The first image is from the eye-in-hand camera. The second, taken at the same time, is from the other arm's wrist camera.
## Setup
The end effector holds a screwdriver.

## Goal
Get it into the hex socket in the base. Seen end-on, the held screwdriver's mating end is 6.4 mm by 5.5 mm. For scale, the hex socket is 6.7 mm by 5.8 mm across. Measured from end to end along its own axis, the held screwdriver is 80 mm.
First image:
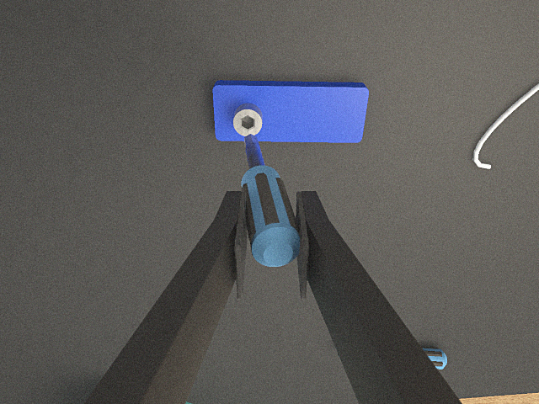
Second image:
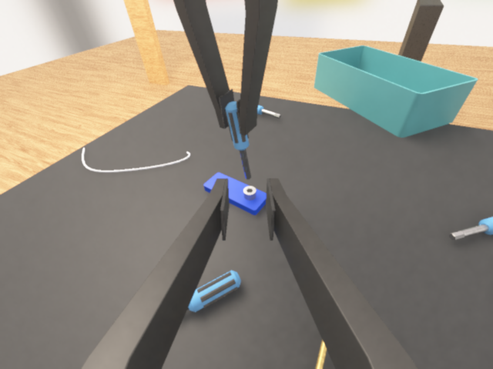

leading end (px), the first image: (250, 140)
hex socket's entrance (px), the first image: (247, 123)
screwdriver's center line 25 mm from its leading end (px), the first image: (256, 165)
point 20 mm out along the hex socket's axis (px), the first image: (245, 140)
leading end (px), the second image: (248, 178)
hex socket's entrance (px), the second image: (249, 190)
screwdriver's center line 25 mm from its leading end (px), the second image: (244, 158)
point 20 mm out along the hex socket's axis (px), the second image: (248, 176)
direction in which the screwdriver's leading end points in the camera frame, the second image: [0.17, 0.77, 0.62]
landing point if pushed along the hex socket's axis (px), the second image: (249, 188)
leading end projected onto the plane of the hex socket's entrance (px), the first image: (251, 126)
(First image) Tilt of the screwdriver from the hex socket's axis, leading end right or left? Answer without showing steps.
left
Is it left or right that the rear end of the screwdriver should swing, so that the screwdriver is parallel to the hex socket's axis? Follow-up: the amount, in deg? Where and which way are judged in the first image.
8 deg left
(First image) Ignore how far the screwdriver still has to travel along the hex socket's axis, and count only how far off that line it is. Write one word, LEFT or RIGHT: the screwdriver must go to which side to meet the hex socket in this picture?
LEFT
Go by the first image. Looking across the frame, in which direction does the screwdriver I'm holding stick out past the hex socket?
To the right.
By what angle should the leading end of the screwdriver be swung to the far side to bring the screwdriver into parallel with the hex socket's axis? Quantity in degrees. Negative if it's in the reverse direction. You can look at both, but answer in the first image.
-2
